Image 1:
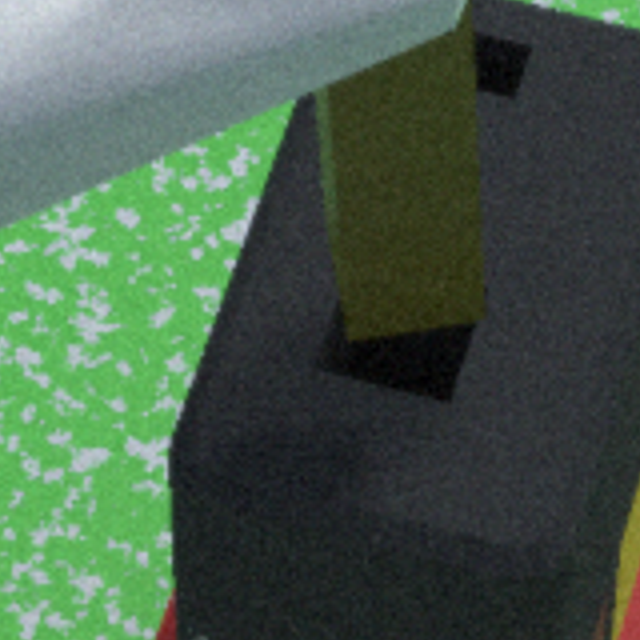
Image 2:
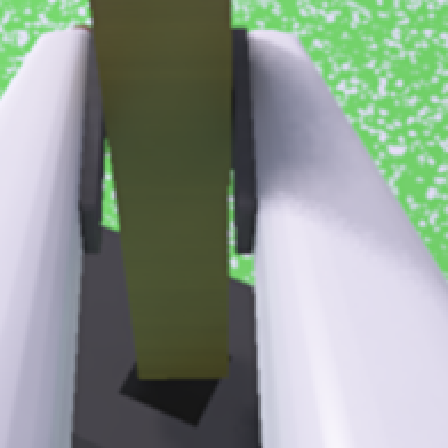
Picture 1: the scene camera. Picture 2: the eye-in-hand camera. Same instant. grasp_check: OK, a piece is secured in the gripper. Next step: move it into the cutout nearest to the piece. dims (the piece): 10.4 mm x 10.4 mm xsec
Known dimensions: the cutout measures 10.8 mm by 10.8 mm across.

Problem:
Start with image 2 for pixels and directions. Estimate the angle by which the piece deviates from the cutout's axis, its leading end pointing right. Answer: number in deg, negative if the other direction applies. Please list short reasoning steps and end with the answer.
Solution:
Leading end at (183, 337)
50 mm back along its center line: (167, 66)
If it were straight, that would be at (182, 44)
The difference has a component of 14.8 px left
At about 11.77 px/mm, that's 14.8 / 11.77 = 1.3 mm
Its rear end leans asin(1.3 / 50) = 1° that way, so its leading end points right
=> 1
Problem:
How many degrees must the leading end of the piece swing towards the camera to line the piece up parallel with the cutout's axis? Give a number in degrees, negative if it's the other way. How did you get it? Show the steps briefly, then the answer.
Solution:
If it were straight, the piece would be seen about 29° from end-on
It's seen about 27° from end-on
Its rear end leans 29 - 27 = 2° closer to the camera, so its leading end points farther from the camera
=> 2
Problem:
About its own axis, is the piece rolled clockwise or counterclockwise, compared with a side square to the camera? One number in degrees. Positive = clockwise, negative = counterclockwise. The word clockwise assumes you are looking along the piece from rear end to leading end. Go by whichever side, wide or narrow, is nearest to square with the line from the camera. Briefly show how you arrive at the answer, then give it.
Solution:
Across its leading end, its midline runs from (139, 338) to (226, 337)
Square to the camera, that would run from (139, 340) to (226, 335)
So it's rolled about 3° clockwise
=> 3
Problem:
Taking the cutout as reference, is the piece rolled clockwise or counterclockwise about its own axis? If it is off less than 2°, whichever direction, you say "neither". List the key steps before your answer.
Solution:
Across its leading end, its midline runs from (139, 338) to (226, 337)
Matched to the cutout, that would run from (144, 321) to (223, 354)
So it's rolled about 26° counterclockwise
=> Counterclockwise
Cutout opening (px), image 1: (401, 328)
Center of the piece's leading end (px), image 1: (405, 273)
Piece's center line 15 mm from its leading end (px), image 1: (397, 157)
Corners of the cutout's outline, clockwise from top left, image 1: (353, 254), (487, 288), (449, 403), (313, 368)
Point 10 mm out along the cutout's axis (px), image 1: (403, 256)
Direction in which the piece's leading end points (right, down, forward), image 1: [0.03, 0.62, 0.78]
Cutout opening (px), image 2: (175, 374)
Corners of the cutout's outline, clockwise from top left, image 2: (156, 323), (232, 356), (196, 428), (117, 392)
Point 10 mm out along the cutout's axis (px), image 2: (175, 334)
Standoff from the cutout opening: 9.1 mm
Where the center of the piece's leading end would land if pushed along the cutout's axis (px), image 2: (183, 374)
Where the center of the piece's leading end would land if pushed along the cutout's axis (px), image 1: (403, 338)
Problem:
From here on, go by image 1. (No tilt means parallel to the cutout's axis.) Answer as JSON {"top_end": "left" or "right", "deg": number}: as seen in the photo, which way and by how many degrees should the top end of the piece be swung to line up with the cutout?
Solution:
{"top_end": "right", "deg": 3}
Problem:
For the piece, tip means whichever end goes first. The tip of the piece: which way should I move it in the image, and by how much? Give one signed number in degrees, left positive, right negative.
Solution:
3°
